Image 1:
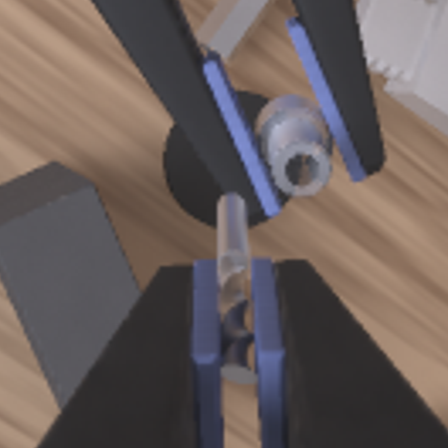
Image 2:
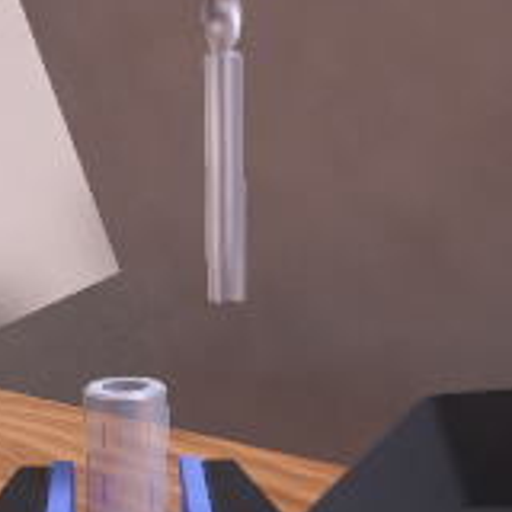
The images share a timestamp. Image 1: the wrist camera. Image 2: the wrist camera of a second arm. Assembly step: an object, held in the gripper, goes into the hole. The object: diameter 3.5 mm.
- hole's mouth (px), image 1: (302, 169)
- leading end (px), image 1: (231, 206)
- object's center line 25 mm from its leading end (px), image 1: (234, 272)
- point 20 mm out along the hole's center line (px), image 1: (314, 213)
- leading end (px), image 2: (226, 301)
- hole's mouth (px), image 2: (125, 385)
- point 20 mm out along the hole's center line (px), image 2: (119, 175)
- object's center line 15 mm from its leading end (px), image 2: (224, 140)
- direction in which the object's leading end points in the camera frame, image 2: [0.02, 0.99, 0.15]
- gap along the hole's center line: 8.1 mm
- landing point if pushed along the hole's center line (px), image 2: (227, 386)
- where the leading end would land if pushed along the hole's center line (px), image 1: (230, 188)
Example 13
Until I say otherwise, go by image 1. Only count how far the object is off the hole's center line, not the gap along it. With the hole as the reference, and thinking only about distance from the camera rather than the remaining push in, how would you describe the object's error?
Further from the camera than the target
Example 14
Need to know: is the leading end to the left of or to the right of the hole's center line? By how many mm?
9.7 mm left
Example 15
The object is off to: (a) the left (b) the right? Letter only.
a
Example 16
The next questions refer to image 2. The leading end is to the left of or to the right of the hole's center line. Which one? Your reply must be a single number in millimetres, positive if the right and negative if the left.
9.8
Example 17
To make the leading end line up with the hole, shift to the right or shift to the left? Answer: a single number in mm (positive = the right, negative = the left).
-9.8
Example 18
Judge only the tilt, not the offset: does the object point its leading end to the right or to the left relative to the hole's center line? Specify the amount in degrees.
0 degrees
